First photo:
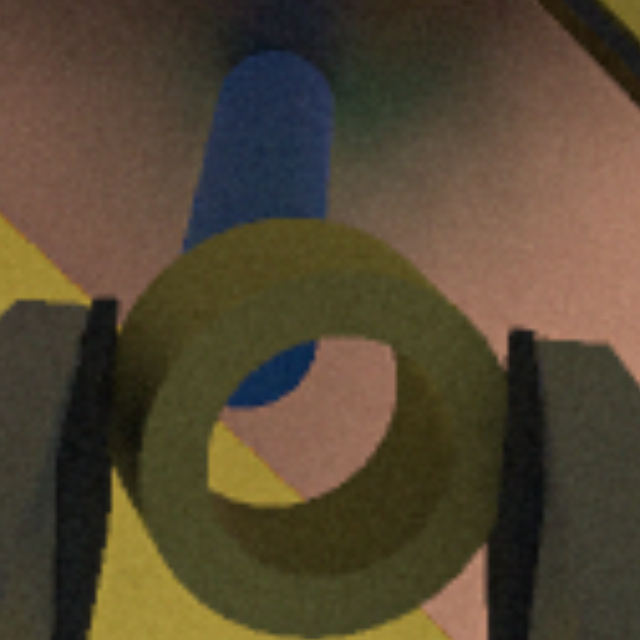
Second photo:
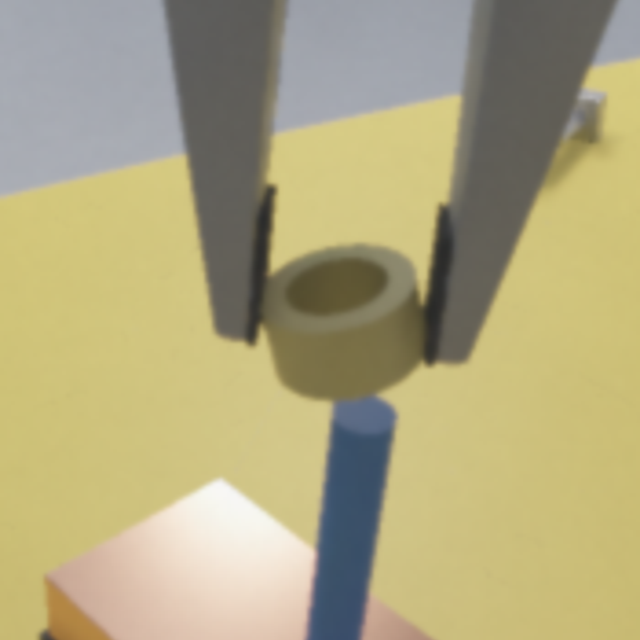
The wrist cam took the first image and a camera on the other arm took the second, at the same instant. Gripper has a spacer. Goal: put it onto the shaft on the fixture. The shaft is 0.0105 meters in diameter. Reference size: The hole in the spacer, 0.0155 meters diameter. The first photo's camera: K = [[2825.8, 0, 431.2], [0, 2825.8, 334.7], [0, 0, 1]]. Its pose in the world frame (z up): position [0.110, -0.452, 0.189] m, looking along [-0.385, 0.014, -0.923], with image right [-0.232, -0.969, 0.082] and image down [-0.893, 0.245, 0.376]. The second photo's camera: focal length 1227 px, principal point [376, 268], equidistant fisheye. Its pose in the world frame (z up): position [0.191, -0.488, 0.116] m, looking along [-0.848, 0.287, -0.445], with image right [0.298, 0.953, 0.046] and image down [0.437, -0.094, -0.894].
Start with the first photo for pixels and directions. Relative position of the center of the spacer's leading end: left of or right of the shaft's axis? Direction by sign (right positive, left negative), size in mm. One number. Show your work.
Leading end at [282, 393], shaft at [240, 336]
Gap along the axis ≈ 10.6 mm
Pushed straight on, it lands at [287, 341]
Its miss has a component of 47.1 px right
Scale that way ≈ 14.72 px/mm
Offset = 47.1 / 14.72 = 3.2 mm
Final answer: 3.2

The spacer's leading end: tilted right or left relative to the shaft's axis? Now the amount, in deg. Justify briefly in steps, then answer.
Leading end at [282, 393]
10 mm back along its center line: [321, 445]
If it were straight, that would be at [276, 447]
The difference has a component of 44.9 px right
At about 16.34 px/mm, that's 44.9 / 16.34 = 2.7 mm
Its back end leans asin(2.7 / 10) = 16° that way, so its leading end points left
Final answer: 16° left
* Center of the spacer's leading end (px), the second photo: [351, 354]
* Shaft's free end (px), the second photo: [364, 413]
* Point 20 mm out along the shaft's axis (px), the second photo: [379, 304]
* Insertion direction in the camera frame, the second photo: [-0.12, 0.86, 0.50]
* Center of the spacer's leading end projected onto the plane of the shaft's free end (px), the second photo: [344, 410]

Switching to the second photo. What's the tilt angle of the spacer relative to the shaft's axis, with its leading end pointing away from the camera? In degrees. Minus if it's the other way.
2
